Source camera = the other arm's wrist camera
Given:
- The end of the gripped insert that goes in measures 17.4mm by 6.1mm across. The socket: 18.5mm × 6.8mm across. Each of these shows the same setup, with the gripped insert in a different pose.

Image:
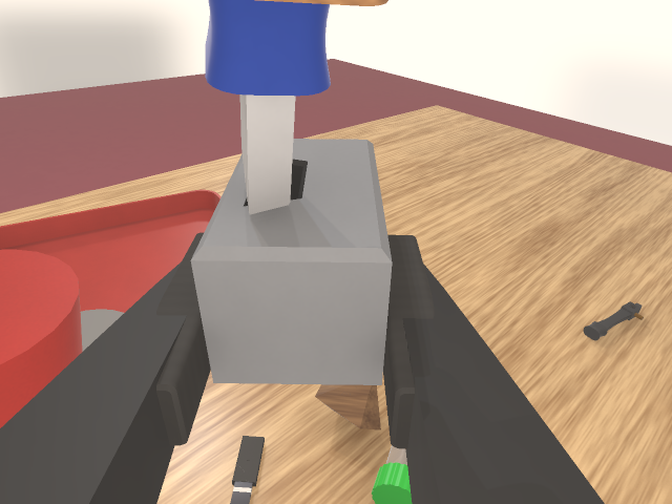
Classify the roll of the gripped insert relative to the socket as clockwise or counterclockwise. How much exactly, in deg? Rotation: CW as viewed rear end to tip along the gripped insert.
13° counterclockwise

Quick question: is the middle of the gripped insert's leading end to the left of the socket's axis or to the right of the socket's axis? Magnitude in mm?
2.4 mm left

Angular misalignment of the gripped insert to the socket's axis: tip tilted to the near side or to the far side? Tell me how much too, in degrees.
10° to the far side
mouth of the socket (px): (279, 178)
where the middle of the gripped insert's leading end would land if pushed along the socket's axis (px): (265, 189)
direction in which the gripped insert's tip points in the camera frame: [-0.10, 0.74, 0.67]

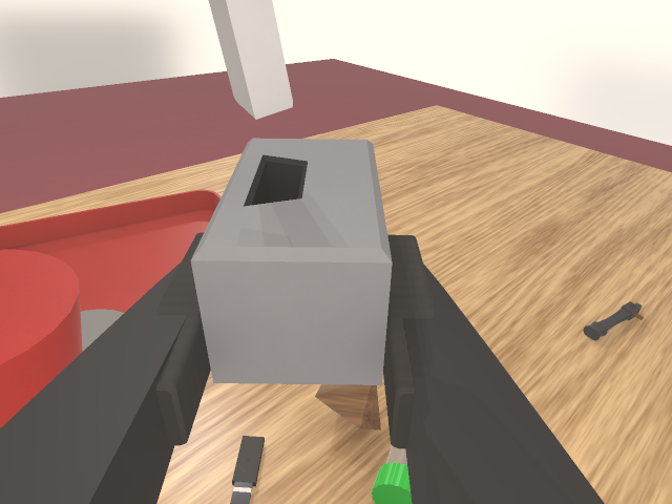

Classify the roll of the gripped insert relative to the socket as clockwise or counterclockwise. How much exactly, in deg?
21° counterclockwise

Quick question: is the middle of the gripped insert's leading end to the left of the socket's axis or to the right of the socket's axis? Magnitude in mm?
1.7 mm left

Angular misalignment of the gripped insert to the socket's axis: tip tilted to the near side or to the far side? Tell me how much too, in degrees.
4° to the near side
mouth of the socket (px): (279, 178)
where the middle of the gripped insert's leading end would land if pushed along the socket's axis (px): (268, 177)
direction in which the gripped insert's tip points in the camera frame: [0.16, 0.86, 0.49]

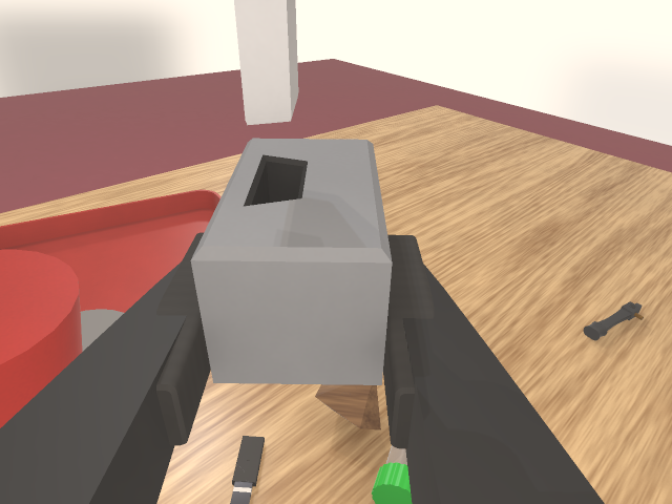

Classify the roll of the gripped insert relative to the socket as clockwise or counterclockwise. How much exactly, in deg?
0°

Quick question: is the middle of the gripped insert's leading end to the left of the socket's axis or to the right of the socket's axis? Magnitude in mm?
0.0 mm

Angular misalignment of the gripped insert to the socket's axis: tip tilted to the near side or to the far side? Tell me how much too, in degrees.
0°
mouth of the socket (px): (279, 178)
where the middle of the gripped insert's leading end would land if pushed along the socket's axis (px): (279, 178)
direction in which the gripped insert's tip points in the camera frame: [-0.01, 0.84, 0.54]

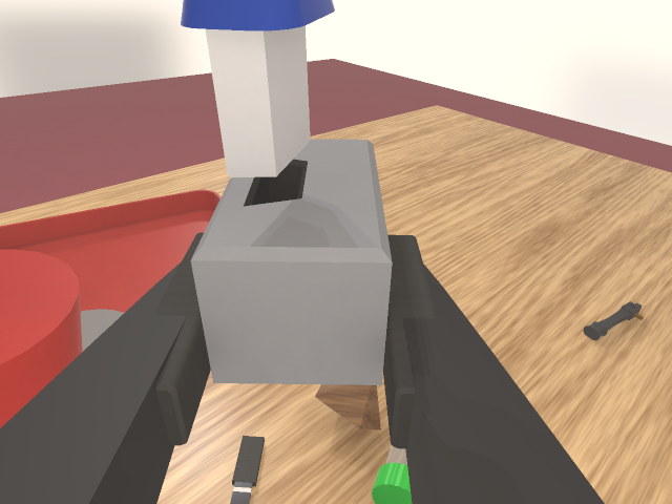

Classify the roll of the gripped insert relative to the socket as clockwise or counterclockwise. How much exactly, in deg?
17° clockwise

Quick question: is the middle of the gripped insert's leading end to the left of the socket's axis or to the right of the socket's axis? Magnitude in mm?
0.5 mm left

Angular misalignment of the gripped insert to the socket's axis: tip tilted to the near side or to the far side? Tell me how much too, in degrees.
1° to the far side
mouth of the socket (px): (279, 178)
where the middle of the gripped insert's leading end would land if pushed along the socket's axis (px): (277, 197)
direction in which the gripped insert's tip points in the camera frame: [0.01, 0.83, 0.56]

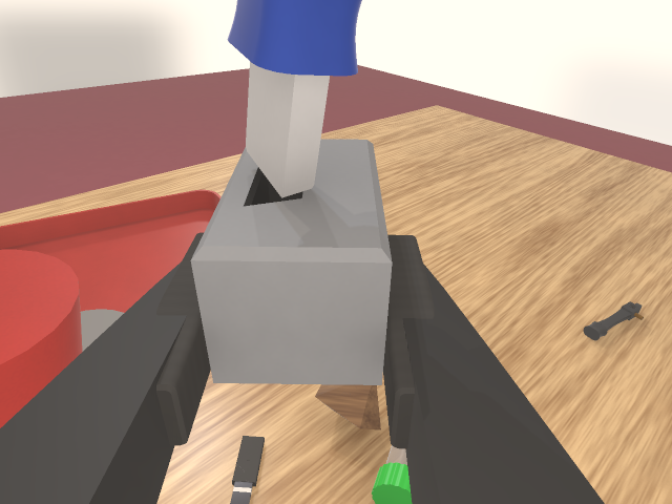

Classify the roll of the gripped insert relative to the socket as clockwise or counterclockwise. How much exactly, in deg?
27° counterclockwise

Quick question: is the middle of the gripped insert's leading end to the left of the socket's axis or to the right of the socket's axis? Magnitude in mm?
0.1 mm right

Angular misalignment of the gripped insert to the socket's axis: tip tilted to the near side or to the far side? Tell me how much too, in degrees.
3° to the far side
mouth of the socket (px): (279, 178)
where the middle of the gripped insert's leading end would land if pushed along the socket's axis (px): (280, 178)
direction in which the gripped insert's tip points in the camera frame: [-0.15, 0.81, 0.56]

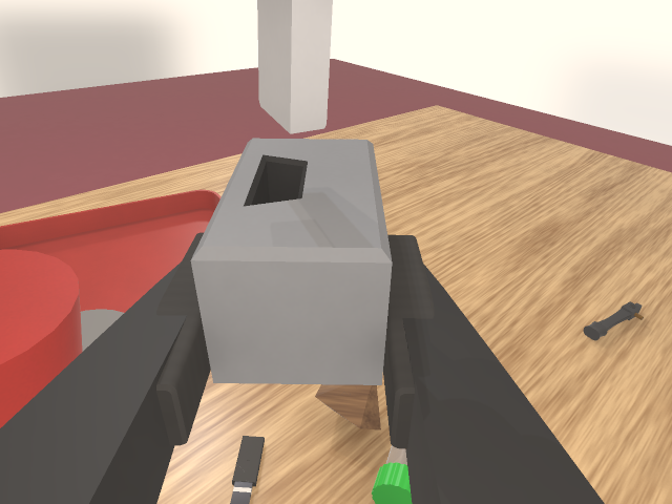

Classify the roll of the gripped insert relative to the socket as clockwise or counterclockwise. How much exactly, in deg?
22° counterclockwise

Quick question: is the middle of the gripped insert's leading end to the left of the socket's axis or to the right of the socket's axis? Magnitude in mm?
2.5 mm right

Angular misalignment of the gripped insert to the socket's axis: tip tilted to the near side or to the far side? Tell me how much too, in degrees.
3° to the near side
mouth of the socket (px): (279, 178)
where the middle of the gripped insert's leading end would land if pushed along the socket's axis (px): (294, 178)
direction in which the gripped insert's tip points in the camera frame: [-0.06, 0.87, 0.49]

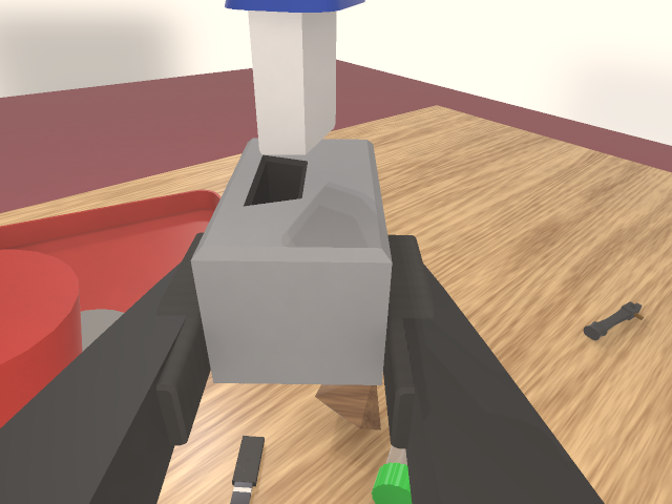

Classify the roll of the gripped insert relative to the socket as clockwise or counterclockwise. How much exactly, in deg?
18° clockwise

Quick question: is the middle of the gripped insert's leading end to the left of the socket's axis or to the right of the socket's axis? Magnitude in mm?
4.0 mm right

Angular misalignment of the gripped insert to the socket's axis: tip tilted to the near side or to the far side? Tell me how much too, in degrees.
0°
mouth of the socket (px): (279, 178)
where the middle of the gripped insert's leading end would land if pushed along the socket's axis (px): (304, 183)
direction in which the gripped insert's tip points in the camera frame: [-0.01, 0.84, 0.54]

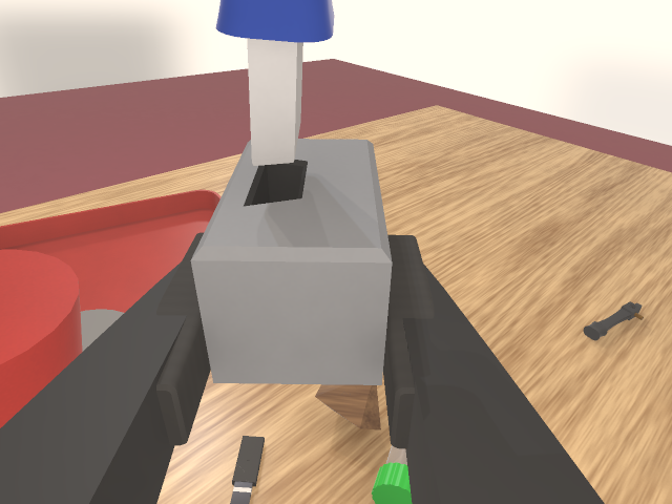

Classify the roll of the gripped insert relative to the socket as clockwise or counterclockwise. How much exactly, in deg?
0°

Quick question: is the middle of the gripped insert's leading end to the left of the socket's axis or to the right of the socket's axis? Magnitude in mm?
0.2 mm right

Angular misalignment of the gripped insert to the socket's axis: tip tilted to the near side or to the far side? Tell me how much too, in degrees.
7° to the far side
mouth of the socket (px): (279, 178)
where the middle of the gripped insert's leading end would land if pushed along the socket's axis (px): (280, 173)
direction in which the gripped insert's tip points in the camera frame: [-0.08, 0.78, 0.63]
